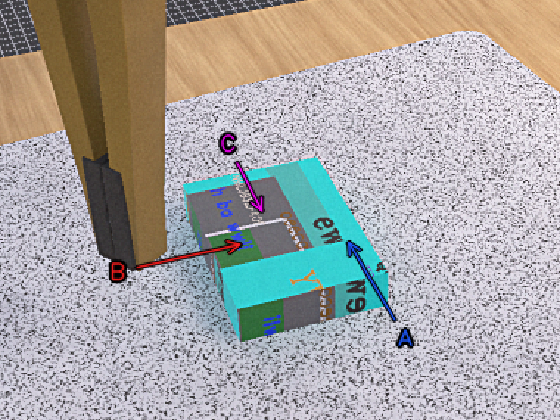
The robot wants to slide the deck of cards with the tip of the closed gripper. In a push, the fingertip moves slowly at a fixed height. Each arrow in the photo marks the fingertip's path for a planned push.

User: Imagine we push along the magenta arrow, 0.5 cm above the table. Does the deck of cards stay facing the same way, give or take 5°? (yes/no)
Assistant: yes
